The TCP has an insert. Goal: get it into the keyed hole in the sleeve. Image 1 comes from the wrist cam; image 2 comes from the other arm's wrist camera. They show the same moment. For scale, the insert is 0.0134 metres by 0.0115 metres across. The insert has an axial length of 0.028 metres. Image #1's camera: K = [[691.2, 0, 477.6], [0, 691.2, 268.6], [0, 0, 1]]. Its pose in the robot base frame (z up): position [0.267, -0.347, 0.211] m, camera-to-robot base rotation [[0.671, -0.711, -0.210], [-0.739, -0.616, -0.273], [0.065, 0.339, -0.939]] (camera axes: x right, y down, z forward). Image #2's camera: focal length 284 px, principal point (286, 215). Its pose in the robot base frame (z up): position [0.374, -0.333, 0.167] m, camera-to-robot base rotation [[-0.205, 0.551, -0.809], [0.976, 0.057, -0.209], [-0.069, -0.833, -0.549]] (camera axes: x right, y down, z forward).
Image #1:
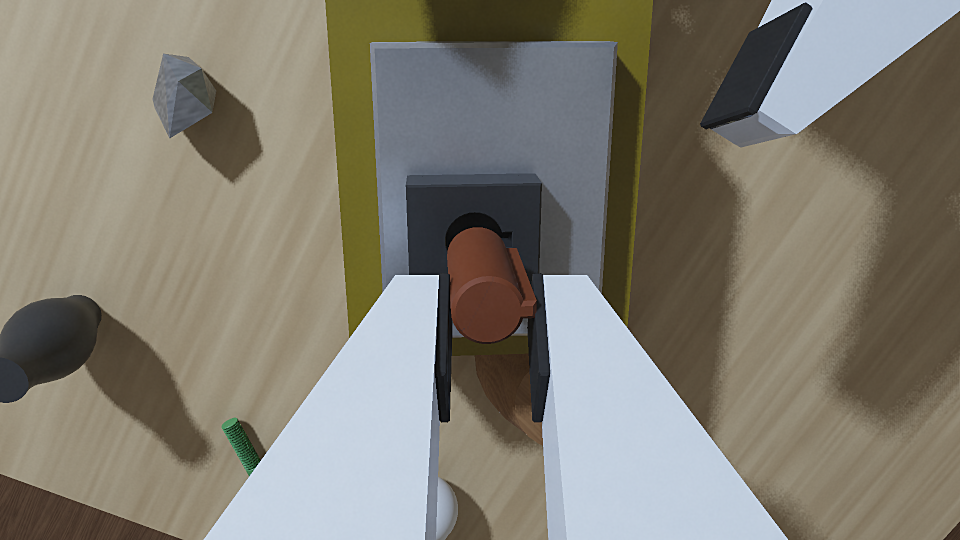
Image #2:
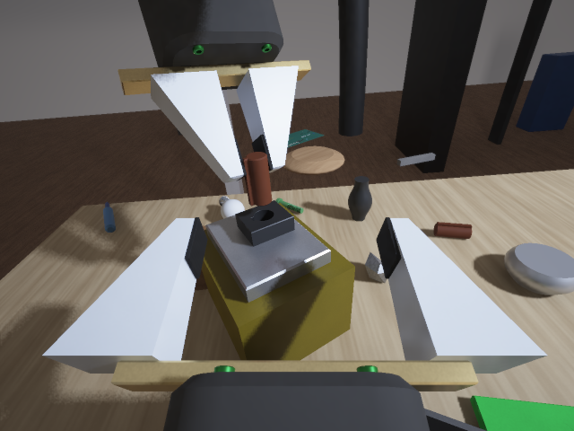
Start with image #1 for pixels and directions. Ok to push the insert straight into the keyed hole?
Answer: Yes. It's lined up and straight, so slide it straight in.
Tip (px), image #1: (476, 255)
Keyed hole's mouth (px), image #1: (474, 241)
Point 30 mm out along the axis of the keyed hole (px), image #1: (485, 295)
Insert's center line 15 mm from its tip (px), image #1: (482, 282)
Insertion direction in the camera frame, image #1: [-0.07, -0.34, 0.94]
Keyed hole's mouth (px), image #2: (263, 214)
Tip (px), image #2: (262, 201)
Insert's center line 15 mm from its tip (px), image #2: (259, 177)
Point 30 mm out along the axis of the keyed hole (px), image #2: (257, 168)
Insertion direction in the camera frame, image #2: [0.07, 0.83, 0.55]
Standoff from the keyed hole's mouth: 9.2 mm
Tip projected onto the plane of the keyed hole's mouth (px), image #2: (264, 214)
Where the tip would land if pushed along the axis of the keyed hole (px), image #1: (473, 240)
